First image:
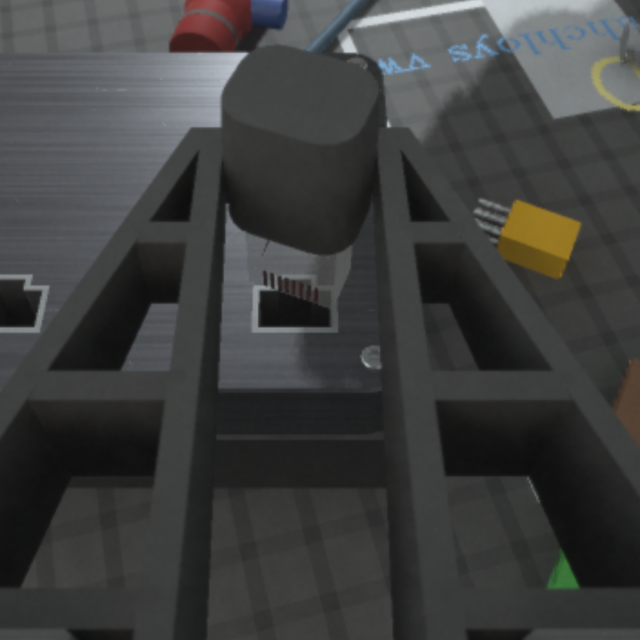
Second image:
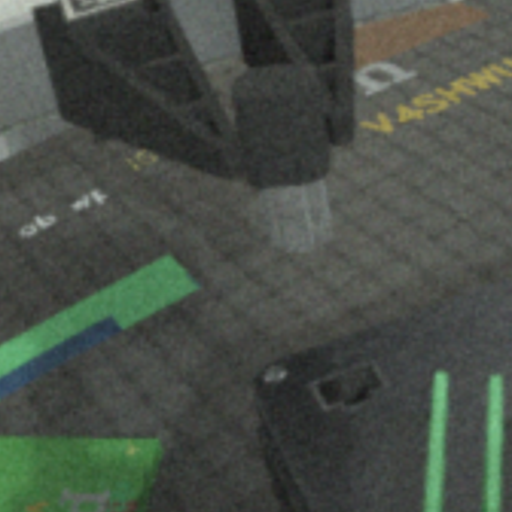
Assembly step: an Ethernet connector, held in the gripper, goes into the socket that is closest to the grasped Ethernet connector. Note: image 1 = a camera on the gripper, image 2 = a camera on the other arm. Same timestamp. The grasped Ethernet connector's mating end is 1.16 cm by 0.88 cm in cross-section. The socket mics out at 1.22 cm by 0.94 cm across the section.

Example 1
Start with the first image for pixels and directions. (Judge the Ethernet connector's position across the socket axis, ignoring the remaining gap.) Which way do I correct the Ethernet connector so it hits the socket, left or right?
left
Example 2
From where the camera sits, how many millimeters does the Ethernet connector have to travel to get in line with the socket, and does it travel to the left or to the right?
0.8 mm, to the left
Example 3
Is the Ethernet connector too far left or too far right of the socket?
right
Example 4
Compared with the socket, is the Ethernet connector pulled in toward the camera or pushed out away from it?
Pulled in
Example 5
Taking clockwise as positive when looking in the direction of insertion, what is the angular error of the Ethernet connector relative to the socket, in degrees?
21.6°
